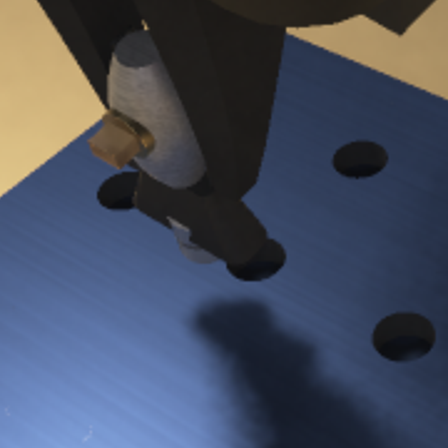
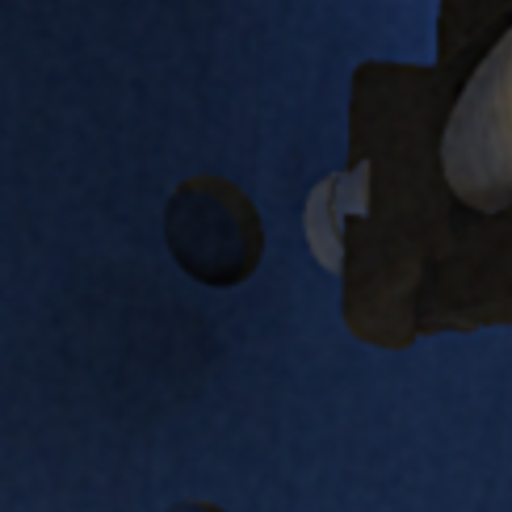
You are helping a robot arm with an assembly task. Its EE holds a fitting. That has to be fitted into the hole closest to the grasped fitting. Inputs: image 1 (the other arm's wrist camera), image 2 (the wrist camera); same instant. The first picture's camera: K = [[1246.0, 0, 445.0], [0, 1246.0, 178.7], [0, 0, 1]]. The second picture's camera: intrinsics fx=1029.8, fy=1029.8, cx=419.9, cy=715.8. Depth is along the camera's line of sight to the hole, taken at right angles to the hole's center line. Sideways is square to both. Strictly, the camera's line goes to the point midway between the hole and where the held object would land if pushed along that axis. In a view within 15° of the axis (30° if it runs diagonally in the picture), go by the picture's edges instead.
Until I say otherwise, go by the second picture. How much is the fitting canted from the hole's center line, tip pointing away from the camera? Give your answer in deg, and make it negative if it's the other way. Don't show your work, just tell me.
-9
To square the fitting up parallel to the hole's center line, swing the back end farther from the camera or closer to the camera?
closer
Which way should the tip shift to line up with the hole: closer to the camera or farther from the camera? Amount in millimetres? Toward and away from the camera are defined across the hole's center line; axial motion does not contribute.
closer, 6.6 mm
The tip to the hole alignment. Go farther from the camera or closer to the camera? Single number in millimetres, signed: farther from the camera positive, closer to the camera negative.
-6.6
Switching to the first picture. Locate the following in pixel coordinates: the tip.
(207,241)
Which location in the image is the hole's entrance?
(255,259)
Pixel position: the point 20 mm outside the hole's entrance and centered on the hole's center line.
(238,177)
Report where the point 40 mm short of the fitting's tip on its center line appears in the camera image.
(151,80)
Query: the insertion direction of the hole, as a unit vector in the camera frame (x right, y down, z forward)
[0.04, 0.72, 0.69]
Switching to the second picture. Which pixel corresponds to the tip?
(344,230)
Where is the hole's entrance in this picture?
(214,231)
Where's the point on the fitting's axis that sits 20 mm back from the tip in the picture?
(479,160)
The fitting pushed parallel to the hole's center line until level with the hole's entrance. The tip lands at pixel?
(295,256)
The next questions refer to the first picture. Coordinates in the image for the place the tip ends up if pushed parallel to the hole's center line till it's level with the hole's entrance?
(220,290)
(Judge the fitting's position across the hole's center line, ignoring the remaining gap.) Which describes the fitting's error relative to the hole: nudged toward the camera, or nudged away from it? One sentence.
It's nudged toward the camera.
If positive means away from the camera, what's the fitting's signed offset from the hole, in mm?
-5.2 mm
